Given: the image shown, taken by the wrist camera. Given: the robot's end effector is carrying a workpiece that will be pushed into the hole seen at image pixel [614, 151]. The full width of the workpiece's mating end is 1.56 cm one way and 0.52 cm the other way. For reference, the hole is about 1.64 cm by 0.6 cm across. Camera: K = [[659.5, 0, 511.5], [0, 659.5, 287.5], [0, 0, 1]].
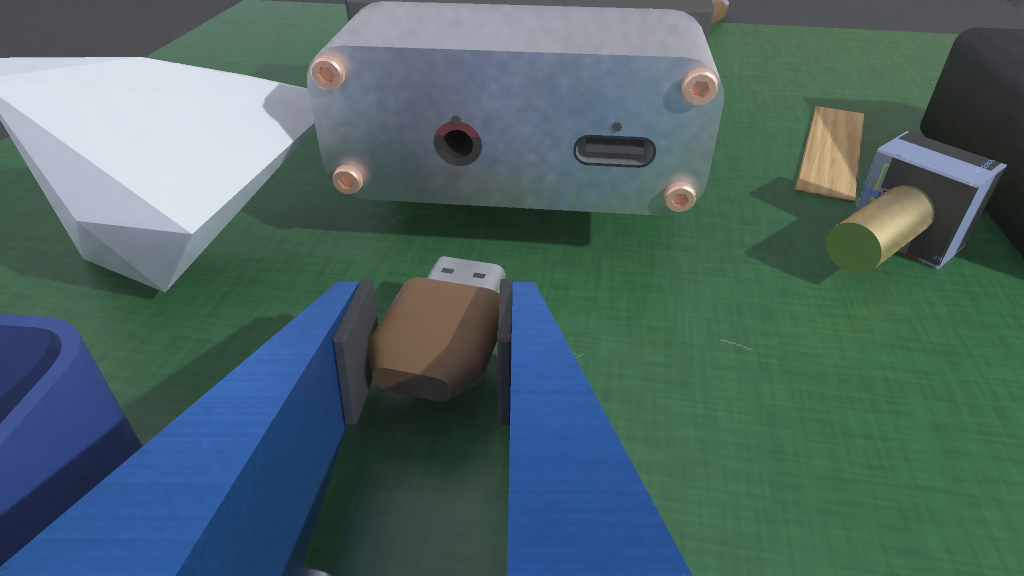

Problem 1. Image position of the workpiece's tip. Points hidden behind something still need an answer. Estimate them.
[470, 269]
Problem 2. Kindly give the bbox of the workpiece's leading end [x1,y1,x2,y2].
[436, 255, 505, 282]
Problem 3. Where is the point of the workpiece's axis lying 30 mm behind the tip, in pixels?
[421, 364]
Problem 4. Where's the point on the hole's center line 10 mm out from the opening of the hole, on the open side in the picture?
[615, 174]
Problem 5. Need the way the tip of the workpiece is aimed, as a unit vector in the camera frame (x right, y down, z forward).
[0.25, -0.60, 0.76]
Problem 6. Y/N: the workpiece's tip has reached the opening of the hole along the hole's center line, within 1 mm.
No
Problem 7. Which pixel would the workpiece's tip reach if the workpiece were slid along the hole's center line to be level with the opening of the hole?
[483, 222]
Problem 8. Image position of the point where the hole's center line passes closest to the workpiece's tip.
[615, 196]
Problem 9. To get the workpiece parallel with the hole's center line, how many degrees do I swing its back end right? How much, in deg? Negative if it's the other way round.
+8
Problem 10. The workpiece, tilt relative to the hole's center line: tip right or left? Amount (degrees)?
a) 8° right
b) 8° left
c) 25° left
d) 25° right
a
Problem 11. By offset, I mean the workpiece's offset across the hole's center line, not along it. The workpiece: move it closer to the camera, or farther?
Closer
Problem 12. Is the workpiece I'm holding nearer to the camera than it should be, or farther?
It's farther than it should be.
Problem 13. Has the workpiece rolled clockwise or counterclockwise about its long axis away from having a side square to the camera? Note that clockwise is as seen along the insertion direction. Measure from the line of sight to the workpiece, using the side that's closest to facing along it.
Counterclockwise
